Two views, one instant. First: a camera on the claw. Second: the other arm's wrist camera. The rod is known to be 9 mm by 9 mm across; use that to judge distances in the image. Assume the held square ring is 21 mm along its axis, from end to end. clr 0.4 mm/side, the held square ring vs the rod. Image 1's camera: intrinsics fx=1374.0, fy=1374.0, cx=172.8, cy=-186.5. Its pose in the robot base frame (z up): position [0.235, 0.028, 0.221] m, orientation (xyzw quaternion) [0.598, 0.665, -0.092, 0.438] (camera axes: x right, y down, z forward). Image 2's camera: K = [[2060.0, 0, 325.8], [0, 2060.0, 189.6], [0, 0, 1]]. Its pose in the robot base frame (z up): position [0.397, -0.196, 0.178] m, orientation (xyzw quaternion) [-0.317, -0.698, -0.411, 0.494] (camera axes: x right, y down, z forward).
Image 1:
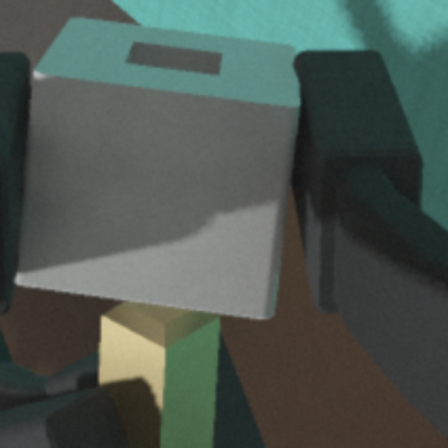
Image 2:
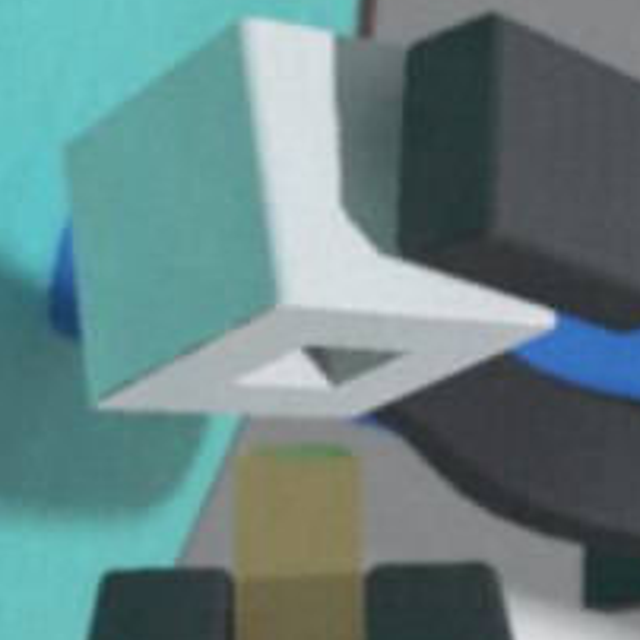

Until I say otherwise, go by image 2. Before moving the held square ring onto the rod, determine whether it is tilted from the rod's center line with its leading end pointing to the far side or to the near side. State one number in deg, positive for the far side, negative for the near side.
1
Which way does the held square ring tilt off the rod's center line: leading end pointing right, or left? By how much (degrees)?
Right, 7°
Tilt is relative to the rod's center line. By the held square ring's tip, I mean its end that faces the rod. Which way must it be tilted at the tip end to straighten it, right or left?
left
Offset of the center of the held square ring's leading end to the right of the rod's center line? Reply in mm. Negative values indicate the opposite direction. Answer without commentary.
1.9
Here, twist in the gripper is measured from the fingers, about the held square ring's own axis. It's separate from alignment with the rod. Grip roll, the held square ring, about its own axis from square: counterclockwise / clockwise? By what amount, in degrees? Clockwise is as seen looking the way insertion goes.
Clockwise, 5°
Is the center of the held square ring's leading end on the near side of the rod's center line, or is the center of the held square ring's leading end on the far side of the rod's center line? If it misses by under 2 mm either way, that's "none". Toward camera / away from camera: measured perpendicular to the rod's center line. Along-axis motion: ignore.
none
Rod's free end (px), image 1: [161, 303]
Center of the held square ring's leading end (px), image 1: [152, 252]
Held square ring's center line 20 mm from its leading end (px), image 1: [174, 66]
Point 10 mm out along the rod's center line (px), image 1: [166, 216]
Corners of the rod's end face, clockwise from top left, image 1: [122, 303], [159, 283], [201, 303], [164, 325]
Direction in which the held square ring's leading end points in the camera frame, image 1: [-0.11, 0.99, 0.07]
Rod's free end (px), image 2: [296, 454]
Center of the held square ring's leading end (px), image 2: [320, 367]
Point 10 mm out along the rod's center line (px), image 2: [294, 323]
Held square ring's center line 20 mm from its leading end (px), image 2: [284, 119]
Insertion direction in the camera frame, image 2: [0.02, 0.93, -0.36]
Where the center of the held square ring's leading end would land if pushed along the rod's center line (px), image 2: [322, 453]
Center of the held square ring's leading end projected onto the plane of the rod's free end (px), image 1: [149, 309]
